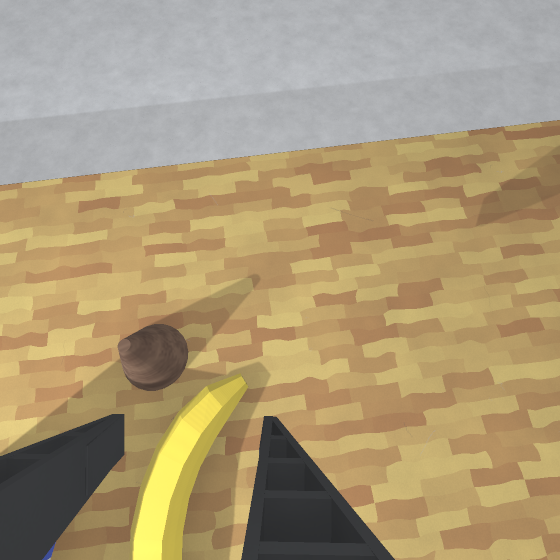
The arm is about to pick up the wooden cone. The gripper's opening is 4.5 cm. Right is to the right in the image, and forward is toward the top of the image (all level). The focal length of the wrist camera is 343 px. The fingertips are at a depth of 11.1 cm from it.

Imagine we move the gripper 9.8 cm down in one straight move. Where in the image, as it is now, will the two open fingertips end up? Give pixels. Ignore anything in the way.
[196, 419] and [272, 420]

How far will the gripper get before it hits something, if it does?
About 9.2 cm

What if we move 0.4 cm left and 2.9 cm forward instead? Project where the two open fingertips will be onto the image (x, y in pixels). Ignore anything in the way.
[125, 343] and [253, 345]

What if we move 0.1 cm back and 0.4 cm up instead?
[118, 440] and [262, 443]

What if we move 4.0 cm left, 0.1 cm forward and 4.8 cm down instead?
[84, 421] and [182, 423]

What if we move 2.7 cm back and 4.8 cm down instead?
[164, 492] and [268, 494]

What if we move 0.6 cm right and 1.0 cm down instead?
[155, 431] and [282, 433]

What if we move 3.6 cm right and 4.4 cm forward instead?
[241, 303] and [365, 305]

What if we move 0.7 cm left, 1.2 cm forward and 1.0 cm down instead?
[121, 396] and [245, 397]

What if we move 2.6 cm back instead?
[111, 530] and [262, 532]
